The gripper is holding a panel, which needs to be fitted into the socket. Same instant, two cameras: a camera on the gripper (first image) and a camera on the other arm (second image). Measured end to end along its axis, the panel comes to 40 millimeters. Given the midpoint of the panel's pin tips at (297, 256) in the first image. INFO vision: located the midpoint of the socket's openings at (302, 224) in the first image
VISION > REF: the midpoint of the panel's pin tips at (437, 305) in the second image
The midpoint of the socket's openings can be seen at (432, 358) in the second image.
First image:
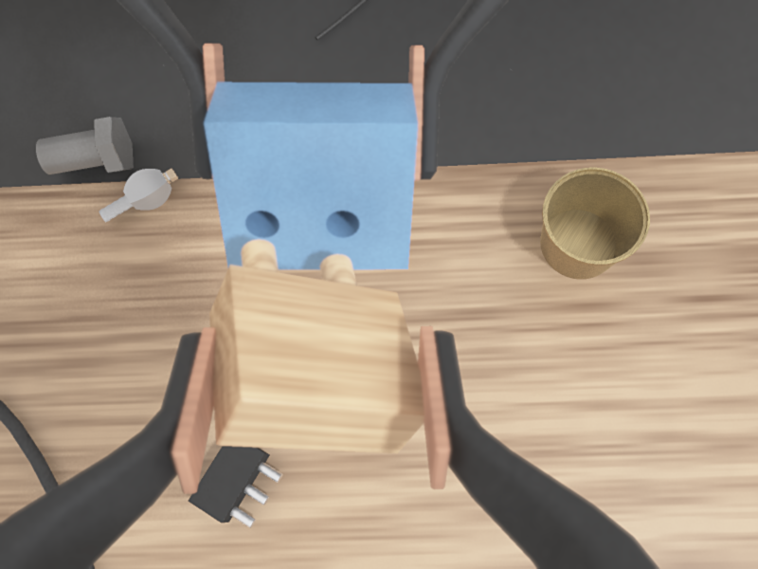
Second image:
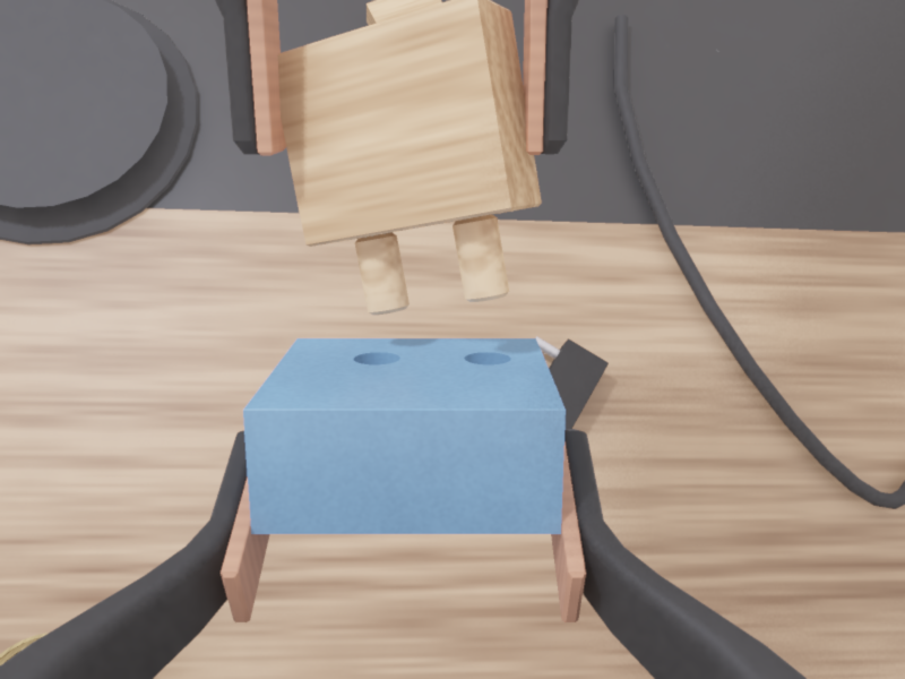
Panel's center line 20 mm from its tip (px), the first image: (311, 334)
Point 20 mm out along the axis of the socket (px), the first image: (297, 289)
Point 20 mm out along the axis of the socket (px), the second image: (431, 224)
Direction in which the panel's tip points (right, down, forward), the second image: [0.17, 0.98, 0.14]
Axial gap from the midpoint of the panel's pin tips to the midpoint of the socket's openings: 7.6 mm
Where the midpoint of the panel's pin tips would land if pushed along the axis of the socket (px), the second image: (437, 354)
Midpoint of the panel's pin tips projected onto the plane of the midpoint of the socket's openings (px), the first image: (299, 233)

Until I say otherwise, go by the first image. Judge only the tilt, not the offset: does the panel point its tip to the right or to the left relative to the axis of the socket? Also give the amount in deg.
Left, 11°

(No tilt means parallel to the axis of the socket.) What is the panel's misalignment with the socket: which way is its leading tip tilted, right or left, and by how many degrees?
Left, 11 degrees

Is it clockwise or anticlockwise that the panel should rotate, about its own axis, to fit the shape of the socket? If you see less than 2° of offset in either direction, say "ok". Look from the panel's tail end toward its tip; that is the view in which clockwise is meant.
Anticlockwise

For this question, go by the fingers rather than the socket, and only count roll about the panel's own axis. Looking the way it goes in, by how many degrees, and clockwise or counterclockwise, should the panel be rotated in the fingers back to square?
It should be rotated 24° counterclockwise back to square.

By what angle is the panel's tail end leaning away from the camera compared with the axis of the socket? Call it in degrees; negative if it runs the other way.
5

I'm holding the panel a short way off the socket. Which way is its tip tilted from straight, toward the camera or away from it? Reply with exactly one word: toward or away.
toward

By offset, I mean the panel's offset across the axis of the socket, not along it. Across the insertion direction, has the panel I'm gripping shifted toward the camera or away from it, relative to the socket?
It has shifted away from the camera.

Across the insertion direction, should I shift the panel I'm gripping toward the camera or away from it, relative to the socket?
I should shift it toward the camera.
